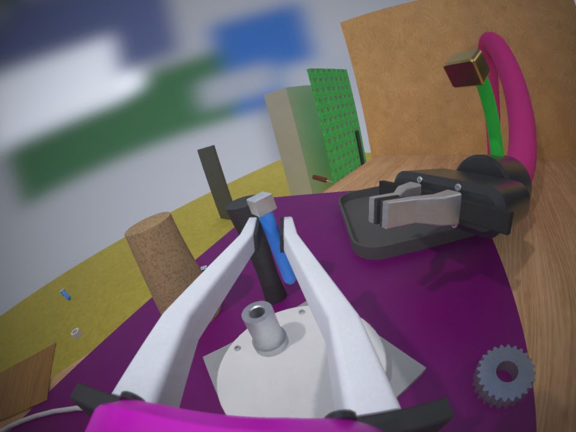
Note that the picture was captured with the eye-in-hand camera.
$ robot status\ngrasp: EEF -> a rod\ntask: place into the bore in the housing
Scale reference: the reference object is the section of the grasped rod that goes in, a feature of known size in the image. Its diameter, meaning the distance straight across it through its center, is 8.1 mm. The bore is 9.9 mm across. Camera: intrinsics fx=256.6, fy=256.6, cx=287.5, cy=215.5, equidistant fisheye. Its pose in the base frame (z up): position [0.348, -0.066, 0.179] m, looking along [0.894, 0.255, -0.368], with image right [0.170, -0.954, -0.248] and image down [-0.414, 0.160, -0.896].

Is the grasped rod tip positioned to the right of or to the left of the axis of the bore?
Right

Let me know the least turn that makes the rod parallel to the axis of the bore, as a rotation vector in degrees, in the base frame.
[3, 1, 0]

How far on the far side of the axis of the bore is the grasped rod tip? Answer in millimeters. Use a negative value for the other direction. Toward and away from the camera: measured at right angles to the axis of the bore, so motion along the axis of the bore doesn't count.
5.4

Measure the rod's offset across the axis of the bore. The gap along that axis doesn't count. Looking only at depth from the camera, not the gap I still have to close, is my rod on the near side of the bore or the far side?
It's on the far side.

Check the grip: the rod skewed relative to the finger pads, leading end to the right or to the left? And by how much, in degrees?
17° right

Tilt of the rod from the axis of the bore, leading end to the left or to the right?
Right

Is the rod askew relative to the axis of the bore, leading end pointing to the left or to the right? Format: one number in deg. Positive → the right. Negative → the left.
3

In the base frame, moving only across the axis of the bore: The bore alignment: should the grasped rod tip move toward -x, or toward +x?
-x

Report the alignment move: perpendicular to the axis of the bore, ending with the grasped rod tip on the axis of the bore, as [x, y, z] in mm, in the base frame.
[-16.2, 21.4, 0.0]

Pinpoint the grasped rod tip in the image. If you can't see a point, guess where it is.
[291, 282]

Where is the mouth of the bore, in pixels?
[256, 311]

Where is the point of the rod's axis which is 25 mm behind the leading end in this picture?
[278, 249]

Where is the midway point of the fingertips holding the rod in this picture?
[270, 225]

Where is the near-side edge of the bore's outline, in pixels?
[258, 316]

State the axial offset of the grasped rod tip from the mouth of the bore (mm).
8.0

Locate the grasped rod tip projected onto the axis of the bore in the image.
[252, 302]

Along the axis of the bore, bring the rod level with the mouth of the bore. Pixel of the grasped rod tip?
[294, 292]
